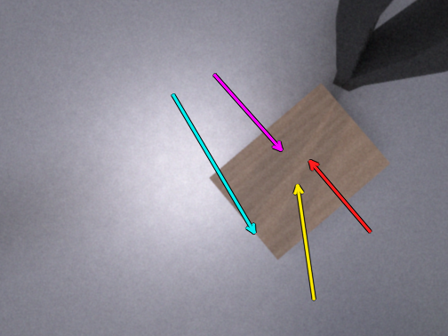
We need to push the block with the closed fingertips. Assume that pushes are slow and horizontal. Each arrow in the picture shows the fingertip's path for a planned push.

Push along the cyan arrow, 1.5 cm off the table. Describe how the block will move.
It slides, and turns counterclockwise by about 45° (seen from above).
